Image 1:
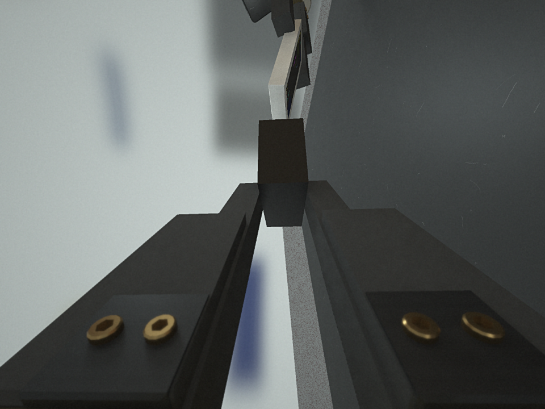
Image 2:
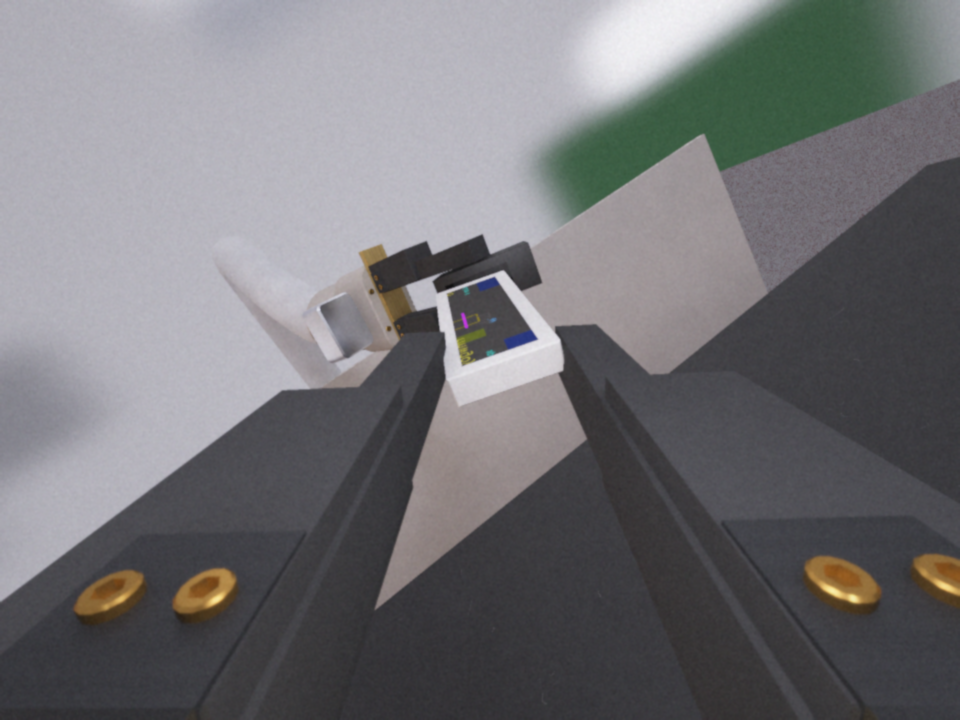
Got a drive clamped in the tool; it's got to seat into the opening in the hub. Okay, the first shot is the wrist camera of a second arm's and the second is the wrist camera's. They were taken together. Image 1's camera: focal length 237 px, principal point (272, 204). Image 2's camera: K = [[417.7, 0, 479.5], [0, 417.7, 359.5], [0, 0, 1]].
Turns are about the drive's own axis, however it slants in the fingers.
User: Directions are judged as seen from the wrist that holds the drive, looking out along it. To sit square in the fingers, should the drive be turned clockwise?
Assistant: Yes

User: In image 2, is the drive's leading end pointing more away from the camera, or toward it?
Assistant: Away

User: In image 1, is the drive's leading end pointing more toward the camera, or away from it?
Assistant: Toward

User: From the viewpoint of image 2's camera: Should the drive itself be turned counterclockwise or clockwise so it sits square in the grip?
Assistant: Clockwise
